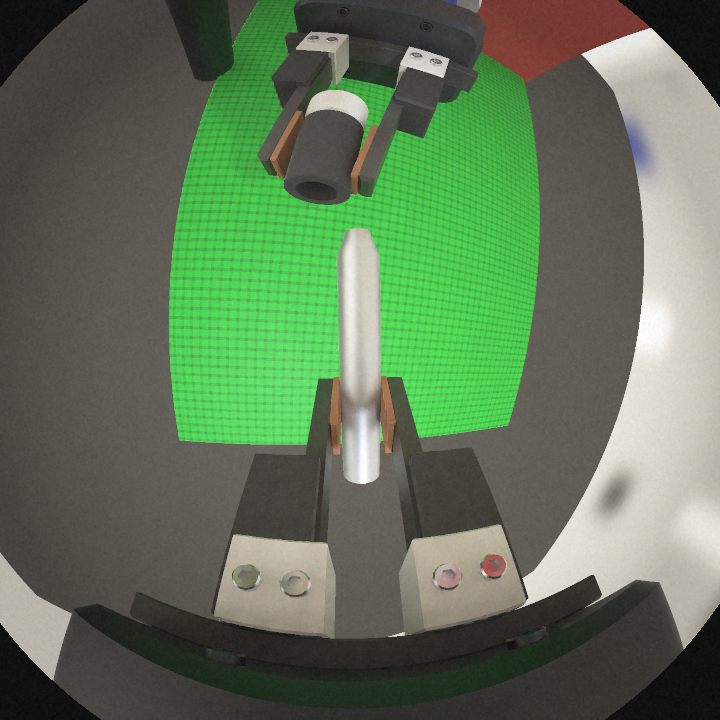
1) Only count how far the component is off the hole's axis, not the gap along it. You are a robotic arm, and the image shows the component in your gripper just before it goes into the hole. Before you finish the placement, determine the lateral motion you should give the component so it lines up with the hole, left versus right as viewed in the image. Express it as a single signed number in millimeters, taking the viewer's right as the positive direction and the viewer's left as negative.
-15.5 mm
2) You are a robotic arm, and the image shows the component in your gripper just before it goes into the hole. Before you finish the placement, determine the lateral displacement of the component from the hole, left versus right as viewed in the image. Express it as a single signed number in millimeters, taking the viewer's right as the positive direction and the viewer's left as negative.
+15.5 mm
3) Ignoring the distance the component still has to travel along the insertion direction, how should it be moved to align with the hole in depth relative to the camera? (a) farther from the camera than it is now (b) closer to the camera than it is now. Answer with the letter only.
a
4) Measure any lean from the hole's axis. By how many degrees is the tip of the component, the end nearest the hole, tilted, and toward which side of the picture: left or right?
11.2° to the left
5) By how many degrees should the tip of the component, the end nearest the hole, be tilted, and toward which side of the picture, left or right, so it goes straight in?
11.2° to the right
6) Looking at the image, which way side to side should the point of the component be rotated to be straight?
Right
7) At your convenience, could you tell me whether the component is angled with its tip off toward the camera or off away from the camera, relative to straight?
Toward
